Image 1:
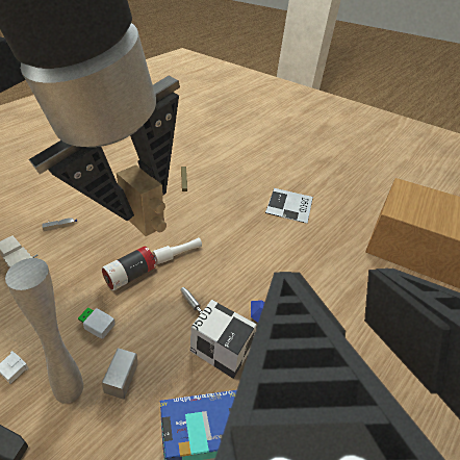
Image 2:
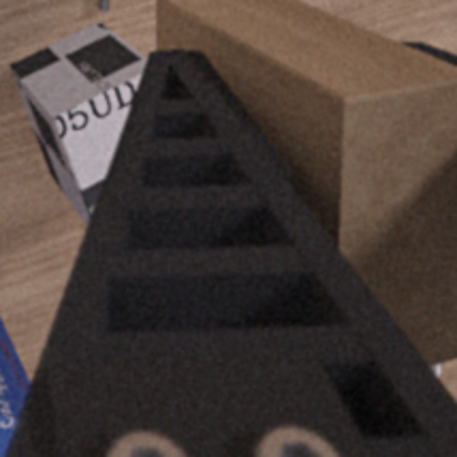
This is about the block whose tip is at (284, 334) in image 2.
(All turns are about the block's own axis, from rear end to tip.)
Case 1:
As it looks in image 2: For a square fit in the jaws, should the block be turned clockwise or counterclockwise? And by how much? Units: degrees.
clockwise, 14°
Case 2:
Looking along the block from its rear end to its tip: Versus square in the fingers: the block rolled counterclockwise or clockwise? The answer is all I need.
counterclockwise
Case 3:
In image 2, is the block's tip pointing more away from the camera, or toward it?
away
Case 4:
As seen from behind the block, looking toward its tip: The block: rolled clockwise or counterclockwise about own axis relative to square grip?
counterclockwise
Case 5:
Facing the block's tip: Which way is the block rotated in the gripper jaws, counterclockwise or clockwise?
clockwise
